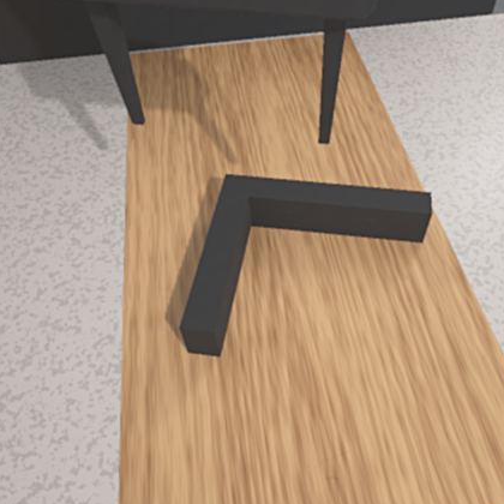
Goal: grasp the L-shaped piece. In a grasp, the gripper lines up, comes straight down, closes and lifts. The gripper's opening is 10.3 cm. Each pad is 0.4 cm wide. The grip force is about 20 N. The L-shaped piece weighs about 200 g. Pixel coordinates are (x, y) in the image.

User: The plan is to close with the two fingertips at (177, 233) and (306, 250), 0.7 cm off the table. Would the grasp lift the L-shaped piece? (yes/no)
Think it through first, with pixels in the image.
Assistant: Way in: clear.
The fingers overlap it by 2.7 cm from their tips.
Width at the pads: 2.3 cm
Once gripped, the pads press on it head-on.
Weight: about 200 g
Center of mass: (282, 233), 4.1 cm horizontally from the middle of where it's gripped
The pads can hold that.
Answer: yes
